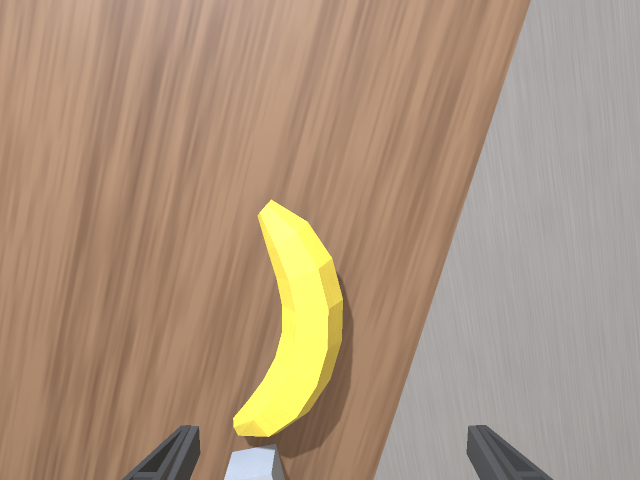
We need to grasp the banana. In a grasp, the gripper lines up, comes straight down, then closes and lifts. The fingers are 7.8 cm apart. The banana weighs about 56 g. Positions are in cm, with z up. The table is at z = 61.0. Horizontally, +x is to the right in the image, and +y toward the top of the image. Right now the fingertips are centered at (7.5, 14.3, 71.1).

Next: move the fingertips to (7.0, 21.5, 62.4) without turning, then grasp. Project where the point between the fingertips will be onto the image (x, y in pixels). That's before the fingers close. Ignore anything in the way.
(316, 181)

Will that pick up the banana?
No.
